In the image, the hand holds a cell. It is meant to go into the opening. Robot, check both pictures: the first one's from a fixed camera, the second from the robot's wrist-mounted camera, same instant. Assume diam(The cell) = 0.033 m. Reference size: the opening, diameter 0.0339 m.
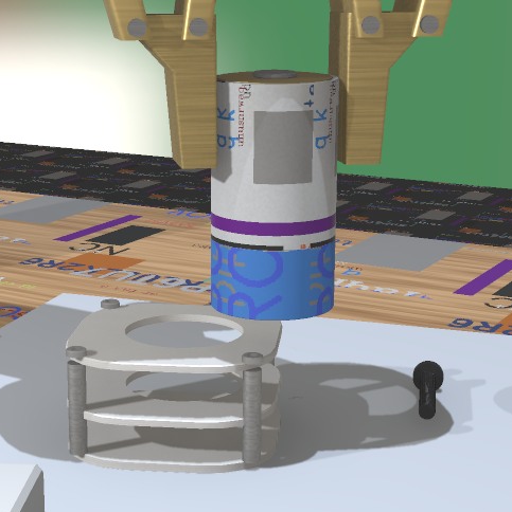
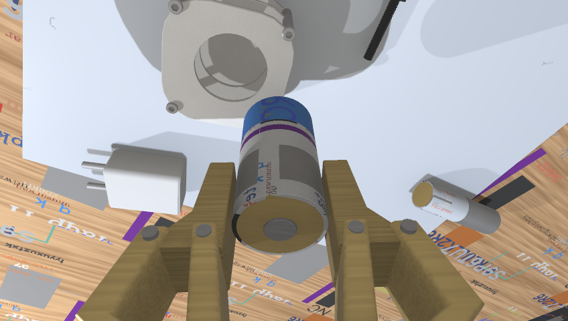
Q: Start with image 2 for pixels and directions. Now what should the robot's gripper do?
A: Move the cell 24.1 mm left and 19.9 mm toward the camera. Then guide it straight in.
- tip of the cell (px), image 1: (272, 304)
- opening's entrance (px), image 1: (184, 330)
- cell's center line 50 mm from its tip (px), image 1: (274, 119)
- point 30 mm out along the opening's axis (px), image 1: (183, 227)
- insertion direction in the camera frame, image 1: [0.00, 0.97, 0.25]
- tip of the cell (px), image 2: (278, 126)
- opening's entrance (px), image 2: (231, 70)
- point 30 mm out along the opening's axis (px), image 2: (223, 103)
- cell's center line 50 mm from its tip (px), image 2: (279, 203)
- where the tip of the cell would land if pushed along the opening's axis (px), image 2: (277, 111)
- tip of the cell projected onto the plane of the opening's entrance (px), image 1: (271, 351)
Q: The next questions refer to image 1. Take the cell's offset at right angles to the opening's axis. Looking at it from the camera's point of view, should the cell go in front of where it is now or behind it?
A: behind
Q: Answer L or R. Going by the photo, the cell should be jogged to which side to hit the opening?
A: L
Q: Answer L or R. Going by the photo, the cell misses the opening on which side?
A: R
